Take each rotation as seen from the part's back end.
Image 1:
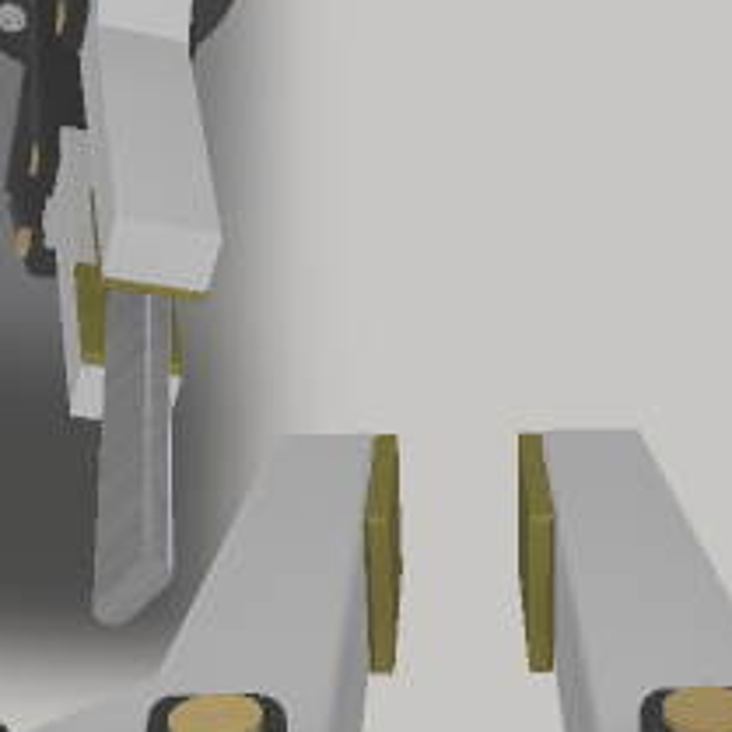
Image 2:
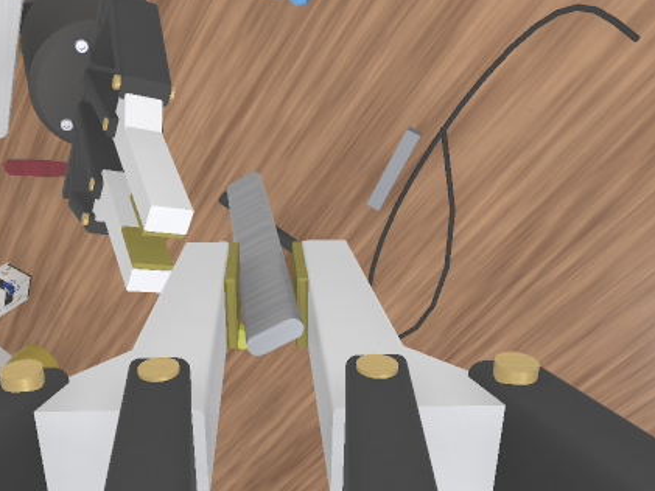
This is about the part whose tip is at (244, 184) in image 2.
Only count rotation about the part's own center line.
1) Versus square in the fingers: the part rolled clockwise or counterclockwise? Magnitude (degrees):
27 deg counterclockwise
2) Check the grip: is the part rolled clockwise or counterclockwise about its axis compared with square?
Counterclockwise
